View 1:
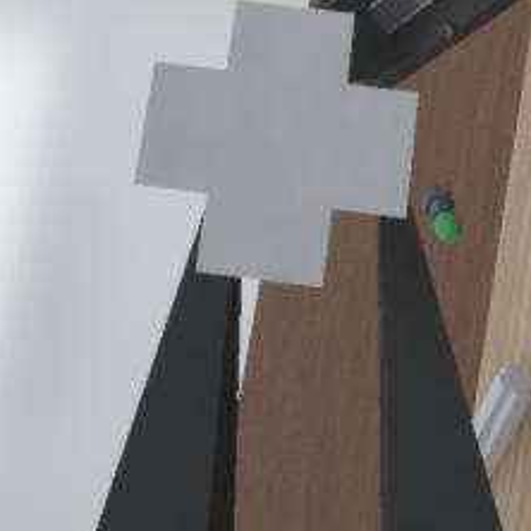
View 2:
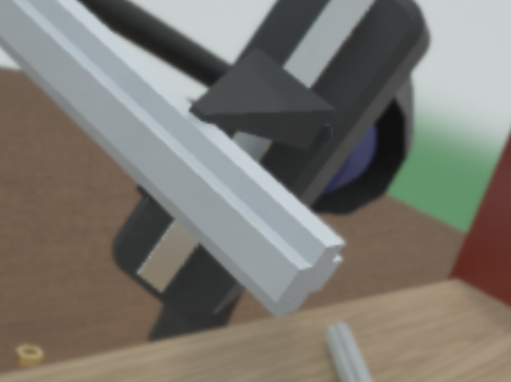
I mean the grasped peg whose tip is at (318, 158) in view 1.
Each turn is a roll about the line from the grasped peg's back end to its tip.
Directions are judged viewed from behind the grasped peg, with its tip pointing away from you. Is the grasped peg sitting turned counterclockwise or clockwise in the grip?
clockwise

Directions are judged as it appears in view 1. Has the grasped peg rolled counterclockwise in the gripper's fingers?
no

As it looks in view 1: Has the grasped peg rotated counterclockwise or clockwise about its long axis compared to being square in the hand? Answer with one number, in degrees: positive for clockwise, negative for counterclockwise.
7
